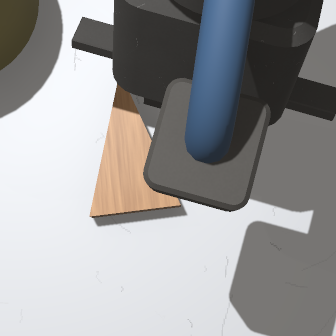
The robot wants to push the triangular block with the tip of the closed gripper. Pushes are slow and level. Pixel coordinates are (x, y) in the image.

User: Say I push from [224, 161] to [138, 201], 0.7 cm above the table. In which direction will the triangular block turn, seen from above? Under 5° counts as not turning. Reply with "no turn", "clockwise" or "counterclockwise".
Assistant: clockwise
